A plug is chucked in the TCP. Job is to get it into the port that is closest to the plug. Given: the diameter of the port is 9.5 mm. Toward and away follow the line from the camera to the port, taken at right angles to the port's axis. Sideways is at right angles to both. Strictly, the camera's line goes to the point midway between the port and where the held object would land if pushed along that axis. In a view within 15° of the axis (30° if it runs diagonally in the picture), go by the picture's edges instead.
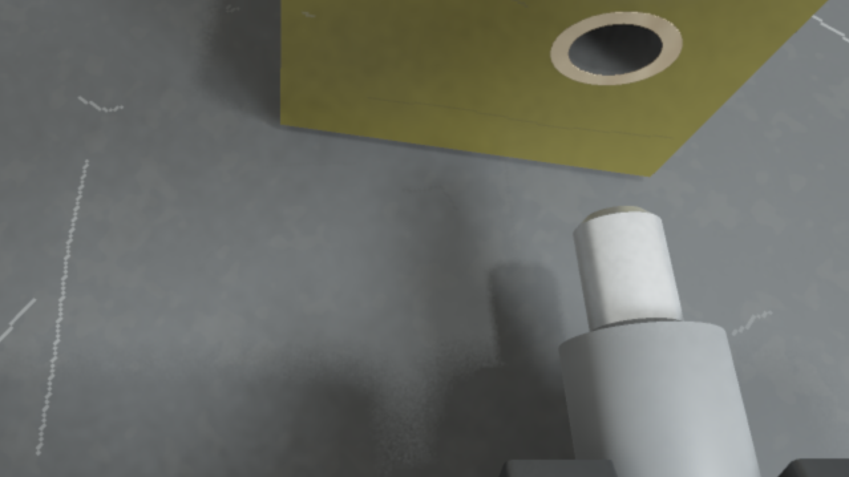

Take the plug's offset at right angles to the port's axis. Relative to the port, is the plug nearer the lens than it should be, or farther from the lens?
Farther
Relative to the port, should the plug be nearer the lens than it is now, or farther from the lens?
Nearer
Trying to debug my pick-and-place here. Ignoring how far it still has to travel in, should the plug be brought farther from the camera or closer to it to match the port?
Closer
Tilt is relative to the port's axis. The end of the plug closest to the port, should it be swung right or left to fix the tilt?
It should be swung right.
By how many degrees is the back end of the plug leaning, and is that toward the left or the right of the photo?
10°, toward the right.
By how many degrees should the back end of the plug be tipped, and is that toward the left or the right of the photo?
10°, toward the left.
